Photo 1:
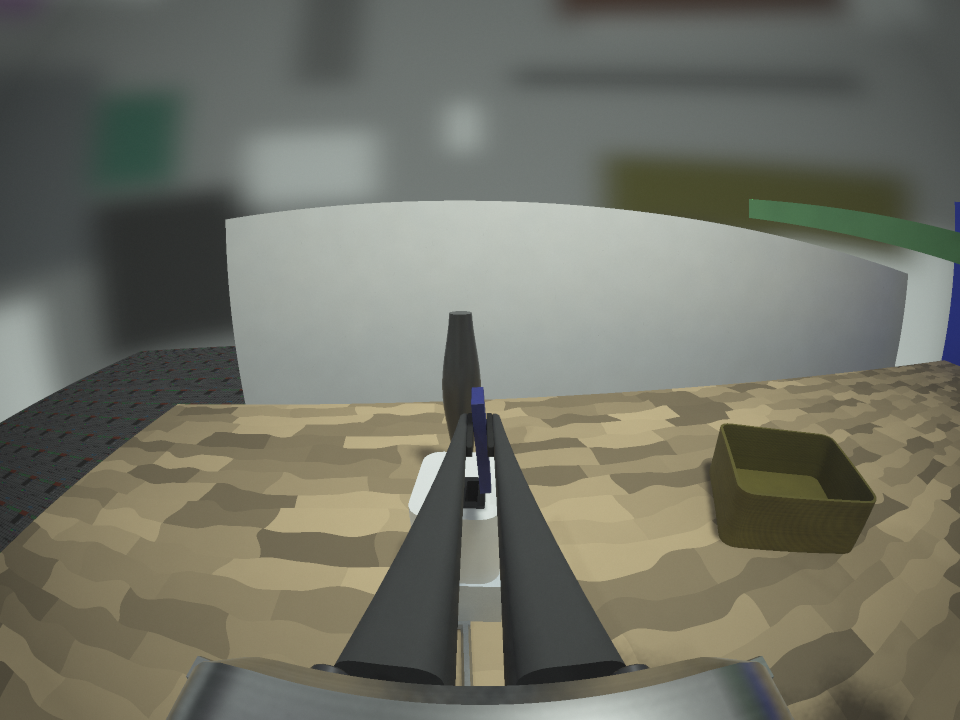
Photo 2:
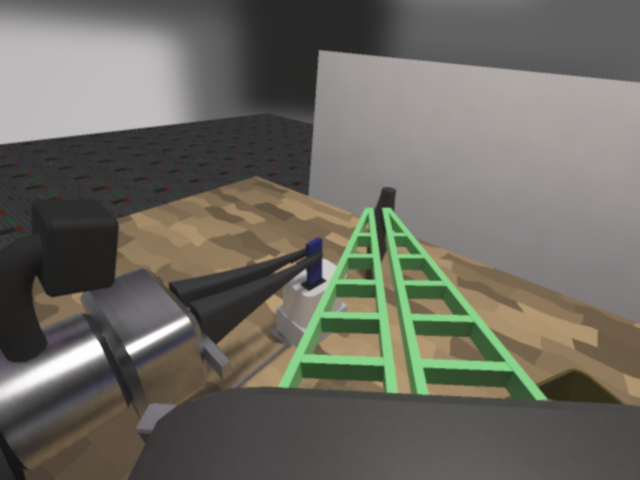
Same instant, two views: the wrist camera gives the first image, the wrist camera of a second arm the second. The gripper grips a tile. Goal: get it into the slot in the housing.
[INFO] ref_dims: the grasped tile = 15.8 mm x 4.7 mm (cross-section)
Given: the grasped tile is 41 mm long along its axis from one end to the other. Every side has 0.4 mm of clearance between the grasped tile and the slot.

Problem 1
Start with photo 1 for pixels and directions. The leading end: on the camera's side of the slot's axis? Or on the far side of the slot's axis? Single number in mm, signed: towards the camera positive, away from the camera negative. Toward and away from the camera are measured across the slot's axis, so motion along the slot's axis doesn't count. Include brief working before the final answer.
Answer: Photo 1: leading end at x=485, y=482, slot at x=472, y=490
Photo 2: leading end at x=314, y=280, slot at x=313, y=282
Let g be the gap along the axis, d the offset away from photo 1's camera, and s the offset to the right in photo 1
s ≈ 6.0 mm
In photo 1 it looks 3.5 mm out along the axis: 0.82 g + 0.57 d - 0.01 s = 3.5
In photo 2 it looks 0.7 mm across the axis (right is positive): 0.65 d + 0.76 s = 0.7
Solving: g = 8.5 mm, d = -5.9 mm
=> 5.9
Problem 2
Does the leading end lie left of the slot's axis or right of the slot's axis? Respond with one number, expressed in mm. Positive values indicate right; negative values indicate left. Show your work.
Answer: Leading end at x=485, y=482, slot at x=472, y=490
Gap along the axis ≈ 8.6 mm
Pushed straight in, it lands at x=485, y=498
Its miss has a component of 13.4 px right
Scale that way ≈ 2.25 px/mm
Offset = 13.4 / 2.25 = 6.0 mm
=> 6.0
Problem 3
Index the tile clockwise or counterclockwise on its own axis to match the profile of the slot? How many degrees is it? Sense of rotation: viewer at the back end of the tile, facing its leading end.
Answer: Clockwise, 2°
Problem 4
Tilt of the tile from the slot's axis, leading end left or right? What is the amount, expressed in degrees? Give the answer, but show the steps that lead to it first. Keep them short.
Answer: Leading end at x=485, y=482
30 mm back along its center line: x=479, y=421
If it were straight, that would be at x=486, y=419
The difference has a component of 6.2 px left
At about 2.53 px/mm, that's 6.2 / 2.53 = 2.5 mm
Its back end leans asin(2.5 / 30) = 5° that way, so its leading end points right
=> Right, 5°
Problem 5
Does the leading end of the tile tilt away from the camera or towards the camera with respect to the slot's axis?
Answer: Away
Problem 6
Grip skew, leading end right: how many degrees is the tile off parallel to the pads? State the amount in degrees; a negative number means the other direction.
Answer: 5
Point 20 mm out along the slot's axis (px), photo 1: x=471, y=453
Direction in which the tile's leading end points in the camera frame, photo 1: [0.08, 0.94, 0.32]
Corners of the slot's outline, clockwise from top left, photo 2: x=305, y=284, x=317, y=277, x=321, y=280, x=309, y=287
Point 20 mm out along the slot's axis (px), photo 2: x=315, y=264
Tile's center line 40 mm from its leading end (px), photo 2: x=313, y=242
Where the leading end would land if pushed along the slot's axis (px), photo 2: x=313, y=287
